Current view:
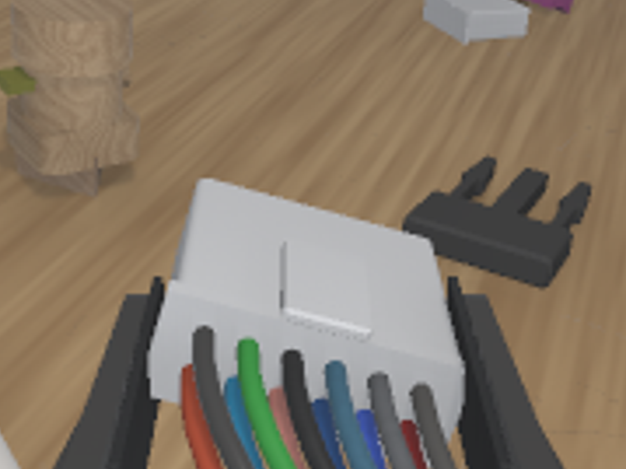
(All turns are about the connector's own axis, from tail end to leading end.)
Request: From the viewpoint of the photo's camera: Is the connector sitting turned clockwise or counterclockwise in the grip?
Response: clockwise
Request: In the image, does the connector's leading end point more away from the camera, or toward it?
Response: away
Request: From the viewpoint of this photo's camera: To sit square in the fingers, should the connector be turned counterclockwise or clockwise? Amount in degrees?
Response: 17° counterclockwise
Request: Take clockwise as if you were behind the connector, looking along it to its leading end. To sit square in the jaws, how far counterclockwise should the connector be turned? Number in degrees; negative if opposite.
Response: +17
